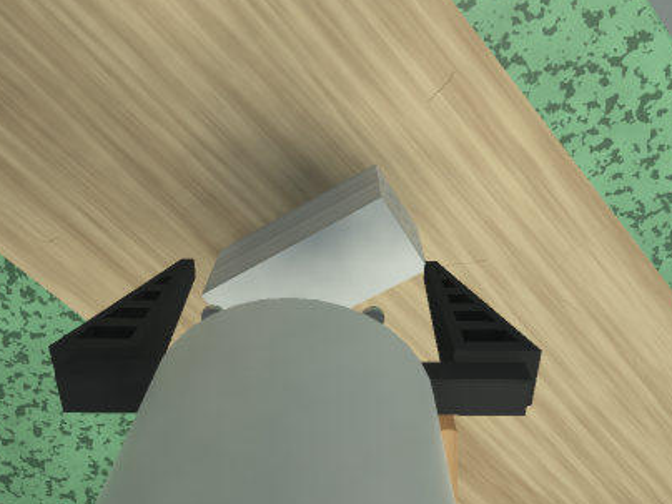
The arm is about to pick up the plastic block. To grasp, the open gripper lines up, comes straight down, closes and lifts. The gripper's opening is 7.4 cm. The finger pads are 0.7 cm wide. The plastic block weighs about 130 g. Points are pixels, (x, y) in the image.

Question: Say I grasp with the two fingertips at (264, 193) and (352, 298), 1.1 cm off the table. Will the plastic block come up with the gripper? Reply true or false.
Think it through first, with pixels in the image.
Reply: Way in: clear.
The fingers overlap it by 2.6 cm from their tips.
Width at the pads: 4.2 cm
Once gripped, the pads press on it head-on.
Weight: about 130 g
Center of mass: (315, 258), 0.2 cm horizontally from the middle of where it's gripped
The pads can hold that.
Answer: true
